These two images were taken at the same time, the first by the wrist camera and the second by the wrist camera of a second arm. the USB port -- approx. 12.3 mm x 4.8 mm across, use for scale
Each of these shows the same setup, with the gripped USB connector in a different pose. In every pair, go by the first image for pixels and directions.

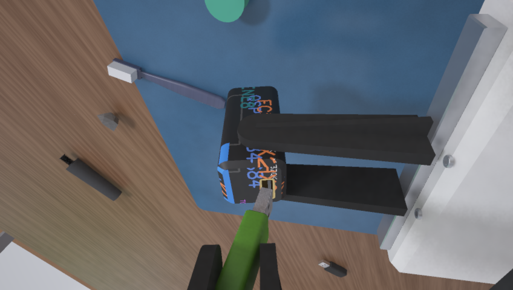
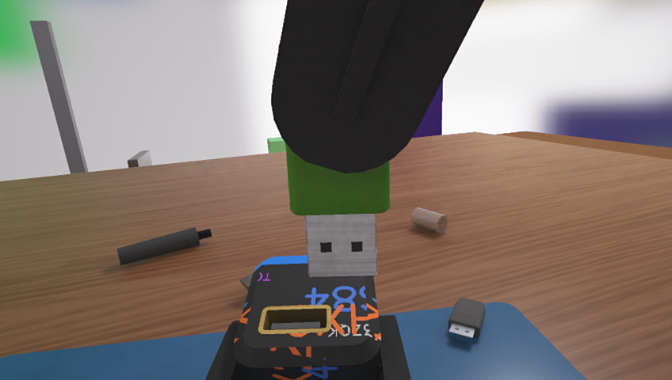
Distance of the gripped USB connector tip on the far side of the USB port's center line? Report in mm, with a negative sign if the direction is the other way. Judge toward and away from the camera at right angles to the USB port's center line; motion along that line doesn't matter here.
-10

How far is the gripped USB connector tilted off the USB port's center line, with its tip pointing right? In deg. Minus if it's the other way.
+18

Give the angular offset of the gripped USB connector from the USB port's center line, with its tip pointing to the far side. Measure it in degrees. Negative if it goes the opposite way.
0

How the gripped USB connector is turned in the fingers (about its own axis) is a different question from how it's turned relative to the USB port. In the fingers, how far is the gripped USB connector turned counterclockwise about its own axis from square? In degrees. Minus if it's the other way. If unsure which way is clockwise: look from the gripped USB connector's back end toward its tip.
0

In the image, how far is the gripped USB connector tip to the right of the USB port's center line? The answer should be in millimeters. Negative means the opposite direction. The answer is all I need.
0

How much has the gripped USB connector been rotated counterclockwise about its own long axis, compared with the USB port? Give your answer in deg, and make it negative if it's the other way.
-1

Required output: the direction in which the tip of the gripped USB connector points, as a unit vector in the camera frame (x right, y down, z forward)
[0.29, -0.65, 0.70]

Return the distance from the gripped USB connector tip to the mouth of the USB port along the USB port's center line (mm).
12

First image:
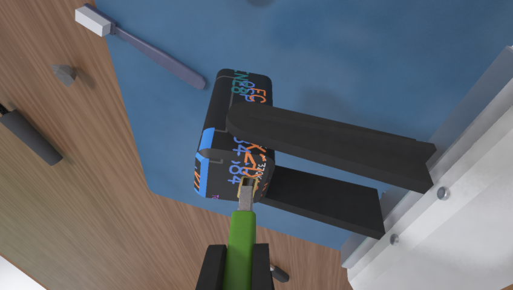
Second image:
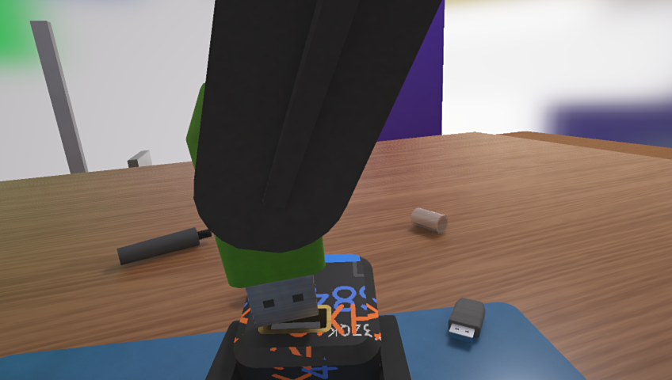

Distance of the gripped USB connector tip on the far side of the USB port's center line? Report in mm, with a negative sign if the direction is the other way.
+2

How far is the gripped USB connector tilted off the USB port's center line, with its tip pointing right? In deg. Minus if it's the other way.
+1

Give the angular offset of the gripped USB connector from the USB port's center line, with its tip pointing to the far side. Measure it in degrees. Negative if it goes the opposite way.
-1

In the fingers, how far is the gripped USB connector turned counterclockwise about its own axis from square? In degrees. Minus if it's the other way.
-1

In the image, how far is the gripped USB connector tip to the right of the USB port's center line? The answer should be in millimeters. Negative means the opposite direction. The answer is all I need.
0

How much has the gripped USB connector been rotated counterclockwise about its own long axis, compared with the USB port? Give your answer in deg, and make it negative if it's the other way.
+11

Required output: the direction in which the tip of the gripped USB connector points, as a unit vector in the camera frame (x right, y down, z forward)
[0.04, -0.69, 0.72]

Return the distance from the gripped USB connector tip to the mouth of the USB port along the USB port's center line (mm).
2

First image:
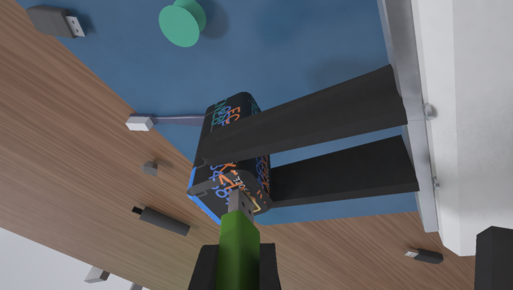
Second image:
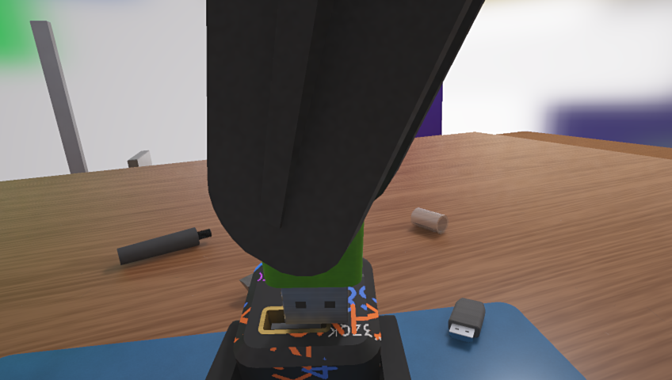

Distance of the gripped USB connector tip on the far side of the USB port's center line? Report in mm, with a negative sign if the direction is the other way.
-4

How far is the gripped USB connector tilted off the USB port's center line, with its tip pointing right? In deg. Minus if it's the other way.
-1

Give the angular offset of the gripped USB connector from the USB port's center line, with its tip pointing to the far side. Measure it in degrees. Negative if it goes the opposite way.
+3

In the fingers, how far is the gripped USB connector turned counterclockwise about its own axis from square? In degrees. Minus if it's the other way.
+25

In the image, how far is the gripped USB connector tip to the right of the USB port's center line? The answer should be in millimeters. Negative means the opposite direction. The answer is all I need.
-2

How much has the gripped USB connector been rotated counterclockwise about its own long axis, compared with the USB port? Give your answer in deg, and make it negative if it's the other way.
0

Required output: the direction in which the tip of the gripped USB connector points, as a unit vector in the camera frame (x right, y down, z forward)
[-0.04, -0.61, 0.79]

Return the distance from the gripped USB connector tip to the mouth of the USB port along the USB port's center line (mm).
1

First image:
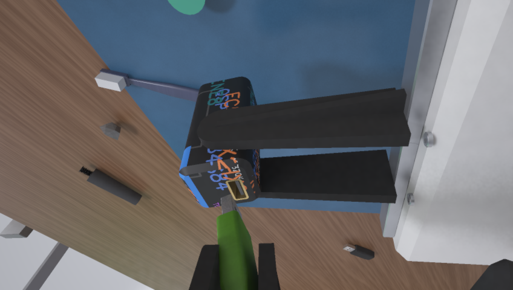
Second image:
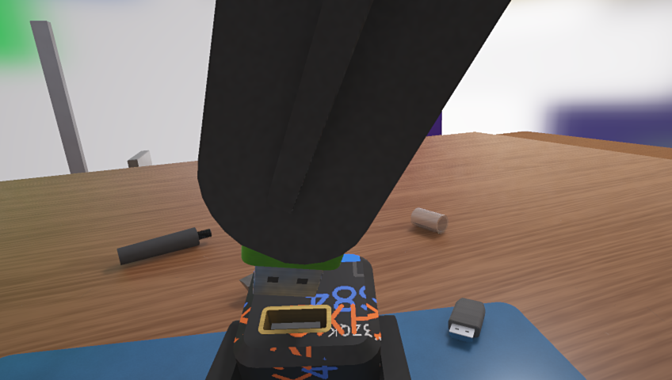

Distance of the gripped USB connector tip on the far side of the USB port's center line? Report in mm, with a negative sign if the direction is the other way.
+3

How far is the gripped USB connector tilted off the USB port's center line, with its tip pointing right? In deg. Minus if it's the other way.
-7

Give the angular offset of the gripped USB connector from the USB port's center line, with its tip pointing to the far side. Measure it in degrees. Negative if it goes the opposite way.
+17

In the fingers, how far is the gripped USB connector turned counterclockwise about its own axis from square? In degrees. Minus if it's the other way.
+17

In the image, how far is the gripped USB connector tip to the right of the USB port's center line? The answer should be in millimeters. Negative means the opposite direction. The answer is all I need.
-2

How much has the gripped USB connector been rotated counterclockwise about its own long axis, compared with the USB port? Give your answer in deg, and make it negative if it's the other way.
+4

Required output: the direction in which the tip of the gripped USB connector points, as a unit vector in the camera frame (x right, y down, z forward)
[-0.17, -0.46, 0.87]

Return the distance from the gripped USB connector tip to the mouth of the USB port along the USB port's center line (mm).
6

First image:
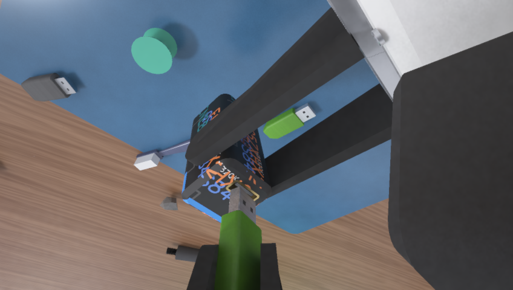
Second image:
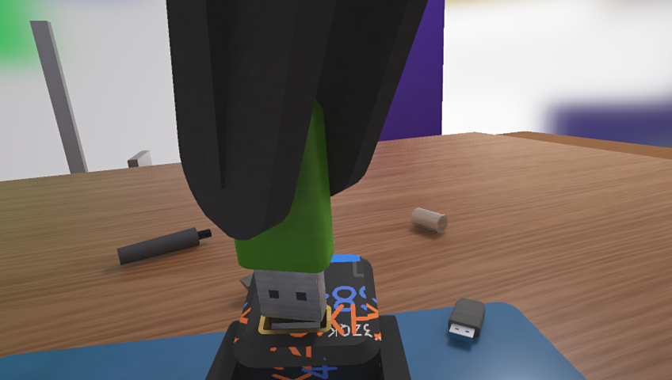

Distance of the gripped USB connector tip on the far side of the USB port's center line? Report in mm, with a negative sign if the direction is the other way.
0

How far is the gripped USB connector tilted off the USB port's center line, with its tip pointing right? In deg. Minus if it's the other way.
+7

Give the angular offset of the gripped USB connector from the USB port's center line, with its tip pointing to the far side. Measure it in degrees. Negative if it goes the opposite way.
-7

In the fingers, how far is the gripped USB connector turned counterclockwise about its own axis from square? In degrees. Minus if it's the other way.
+28

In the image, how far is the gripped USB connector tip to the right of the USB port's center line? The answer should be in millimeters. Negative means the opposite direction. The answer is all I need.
0

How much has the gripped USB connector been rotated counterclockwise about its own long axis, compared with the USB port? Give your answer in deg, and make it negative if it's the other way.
-11

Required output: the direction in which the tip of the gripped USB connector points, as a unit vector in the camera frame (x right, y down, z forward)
[-0.01, -0.66, 0.75]

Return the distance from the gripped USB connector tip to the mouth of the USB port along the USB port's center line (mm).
2

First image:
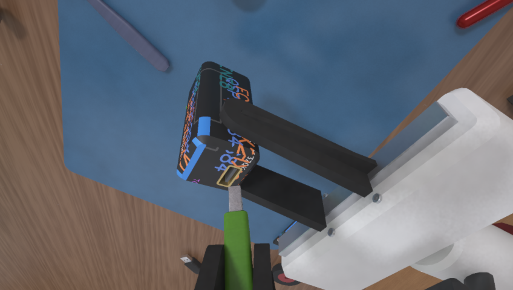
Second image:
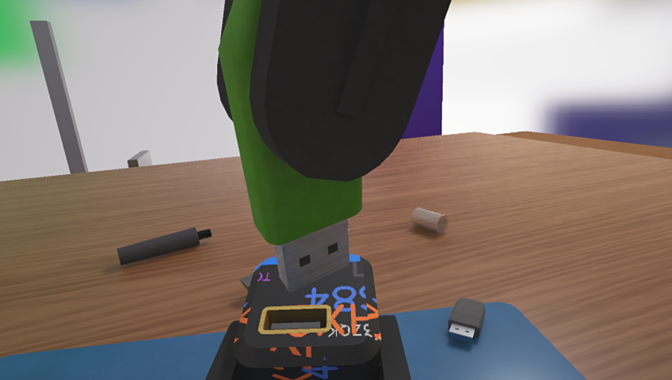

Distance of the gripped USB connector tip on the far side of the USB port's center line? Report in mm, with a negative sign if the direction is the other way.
-4

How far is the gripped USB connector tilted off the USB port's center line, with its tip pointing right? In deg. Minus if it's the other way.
-1

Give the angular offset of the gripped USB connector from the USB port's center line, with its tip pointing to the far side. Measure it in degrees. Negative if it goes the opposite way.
0

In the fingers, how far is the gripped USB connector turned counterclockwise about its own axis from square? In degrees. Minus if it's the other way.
0

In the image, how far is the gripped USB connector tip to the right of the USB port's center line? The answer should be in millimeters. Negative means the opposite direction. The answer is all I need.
+2

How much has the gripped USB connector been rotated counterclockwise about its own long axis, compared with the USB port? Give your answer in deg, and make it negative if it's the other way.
+31

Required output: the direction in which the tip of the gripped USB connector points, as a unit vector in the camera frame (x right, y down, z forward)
[-0.11, -0.69, 0.71]

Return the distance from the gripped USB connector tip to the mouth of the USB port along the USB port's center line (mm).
13
